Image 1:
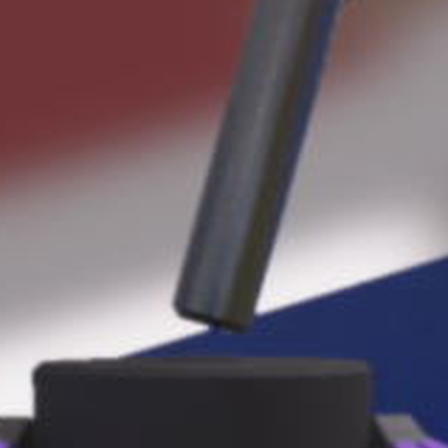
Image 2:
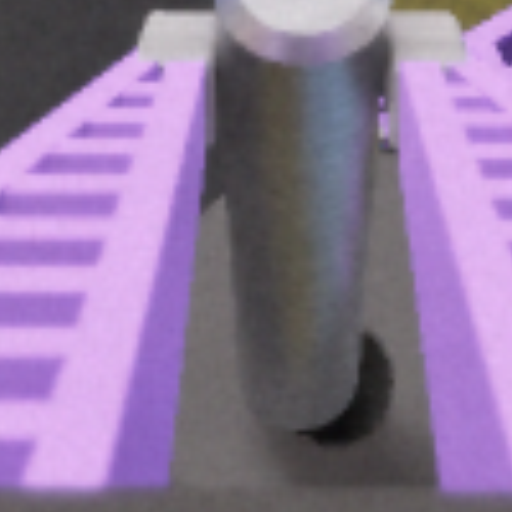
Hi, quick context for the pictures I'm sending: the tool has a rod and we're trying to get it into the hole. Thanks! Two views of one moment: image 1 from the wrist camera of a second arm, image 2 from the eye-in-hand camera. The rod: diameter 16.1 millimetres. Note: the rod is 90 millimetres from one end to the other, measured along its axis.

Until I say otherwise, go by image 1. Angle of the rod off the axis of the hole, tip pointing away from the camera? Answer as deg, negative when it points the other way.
0
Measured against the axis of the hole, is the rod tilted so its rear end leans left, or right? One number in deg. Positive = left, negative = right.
-16
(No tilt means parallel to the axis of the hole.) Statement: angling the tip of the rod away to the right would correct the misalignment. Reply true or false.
true
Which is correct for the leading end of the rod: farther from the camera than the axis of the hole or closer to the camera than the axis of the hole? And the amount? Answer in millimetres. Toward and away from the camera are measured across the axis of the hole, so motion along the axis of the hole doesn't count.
Farther, 6 mm
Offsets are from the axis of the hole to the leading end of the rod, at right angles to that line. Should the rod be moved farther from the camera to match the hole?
No
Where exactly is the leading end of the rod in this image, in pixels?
x=208, y=326
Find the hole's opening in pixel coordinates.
x=199, y=360
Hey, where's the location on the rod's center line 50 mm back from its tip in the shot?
x=280, y=67
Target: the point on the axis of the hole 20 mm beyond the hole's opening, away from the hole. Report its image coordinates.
x=199, y=251
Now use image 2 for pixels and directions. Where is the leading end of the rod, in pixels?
x=296, y=377
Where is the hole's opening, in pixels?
x=334, y=381
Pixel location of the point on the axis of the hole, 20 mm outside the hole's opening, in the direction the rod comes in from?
x=356, y=356
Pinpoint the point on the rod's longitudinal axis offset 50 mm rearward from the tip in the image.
x=299, y=192
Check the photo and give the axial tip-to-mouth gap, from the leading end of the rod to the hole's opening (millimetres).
6 mm
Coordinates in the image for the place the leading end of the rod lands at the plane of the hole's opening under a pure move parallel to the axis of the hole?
x=291, y=384
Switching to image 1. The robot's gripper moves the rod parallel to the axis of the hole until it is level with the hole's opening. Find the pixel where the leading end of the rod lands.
x=208, y=359
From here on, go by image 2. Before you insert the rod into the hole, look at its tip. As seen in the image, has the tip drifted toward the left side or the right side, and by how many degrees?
The right side, 6 degrees
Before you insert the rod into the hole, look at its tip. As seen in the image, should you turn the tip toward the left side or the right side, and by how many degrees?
The left side, 6 degrees
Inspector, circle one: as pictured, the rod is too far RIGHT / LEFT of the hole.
Left
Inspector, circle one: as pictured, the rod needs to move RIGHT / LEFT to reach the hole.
Right
